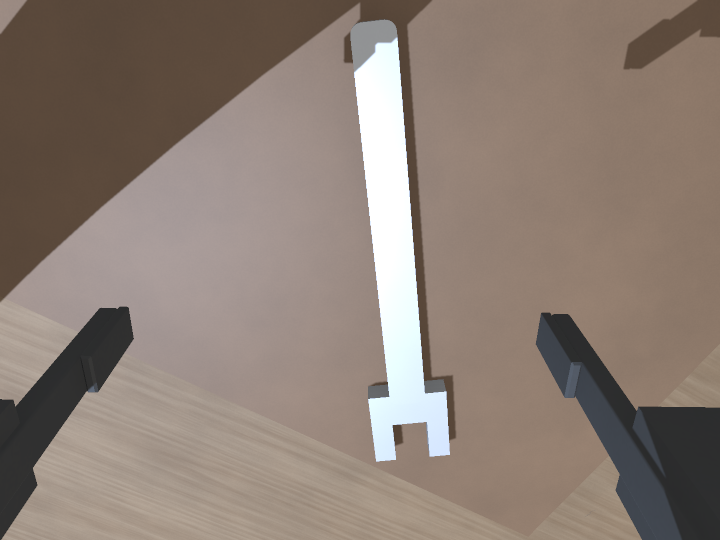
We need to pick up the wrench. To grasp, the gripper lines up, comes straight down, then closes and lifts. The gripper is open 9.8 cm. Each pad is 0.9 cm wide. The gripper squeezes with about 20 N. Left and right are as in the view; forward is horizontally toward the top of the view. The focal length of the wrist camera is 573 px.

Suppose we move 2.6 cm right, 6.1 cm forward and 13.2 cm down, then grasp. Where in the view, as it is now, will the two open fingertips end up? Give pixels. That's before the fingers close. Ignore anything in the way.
(286, 29) and (527, 34)

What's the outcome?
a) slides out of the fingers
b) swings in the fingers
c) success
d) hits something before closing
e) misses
b

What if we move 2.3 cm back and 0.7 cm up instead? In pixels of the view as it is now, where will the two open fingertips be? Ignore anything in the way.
(137, 419) and (534, 423)

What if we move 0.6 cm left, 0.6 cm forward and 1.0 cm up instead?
(85, 319) and (529, 325)
